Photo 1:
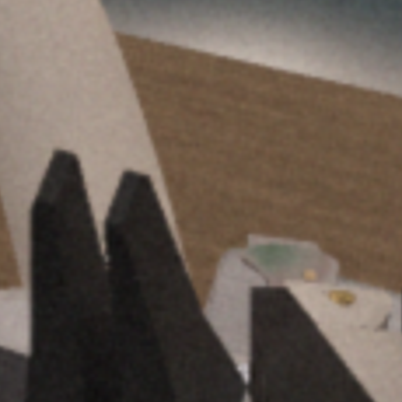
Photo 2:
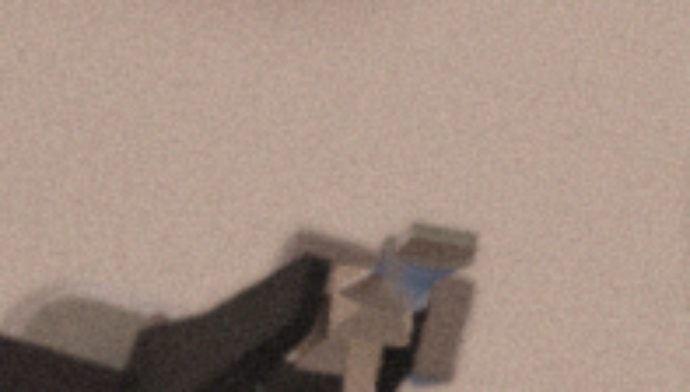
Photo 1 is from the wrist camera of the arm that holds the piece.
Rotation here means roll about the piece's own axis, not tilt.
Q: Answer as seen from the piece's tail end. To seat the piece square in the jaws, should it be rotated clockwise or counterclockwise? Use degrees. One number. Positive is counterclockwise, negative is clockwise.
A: 8
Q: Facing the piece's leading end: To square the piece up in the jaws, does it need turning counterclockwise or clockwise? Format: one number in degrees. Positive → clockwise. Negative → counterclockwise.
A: 8
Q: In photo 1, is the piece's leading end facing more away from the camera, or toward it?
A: Away
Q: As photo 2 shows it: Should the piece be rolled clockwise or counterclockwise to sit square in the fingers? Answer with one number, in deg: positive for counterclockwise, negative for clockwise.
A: -8
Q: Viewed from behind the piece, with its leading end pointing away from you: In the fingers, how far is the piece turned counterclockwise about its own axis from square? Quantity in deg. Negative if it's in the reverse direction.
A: -8
